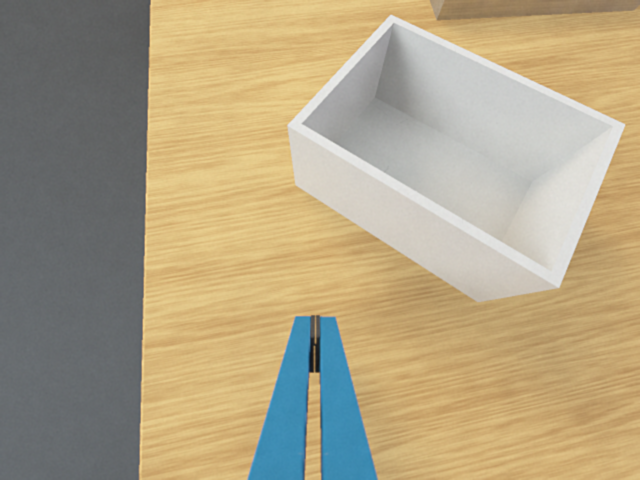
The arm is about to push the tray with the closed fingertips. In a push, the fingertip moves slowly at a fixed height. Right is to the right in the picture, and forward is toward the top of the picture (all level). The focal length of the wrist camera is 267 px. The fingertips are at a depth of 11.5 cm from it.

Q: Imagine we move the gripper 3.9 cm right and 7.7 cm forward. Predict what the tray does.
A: It slides, and turns clockwise by about 15° (seen from above).

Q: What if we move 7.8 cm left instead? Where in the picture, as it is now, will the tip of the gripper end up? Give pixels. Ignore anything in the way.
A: (132, 330)

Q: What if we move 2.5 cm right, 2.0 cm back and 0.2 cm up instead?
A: (378, 384)

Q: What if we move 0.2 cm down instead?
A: (315, 330)

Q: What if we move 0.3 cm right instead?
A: (321, 330)

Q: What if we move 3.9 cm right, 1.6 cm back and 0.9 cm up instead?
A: (416, 374)

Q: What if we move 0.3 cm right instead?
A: (323, 330)
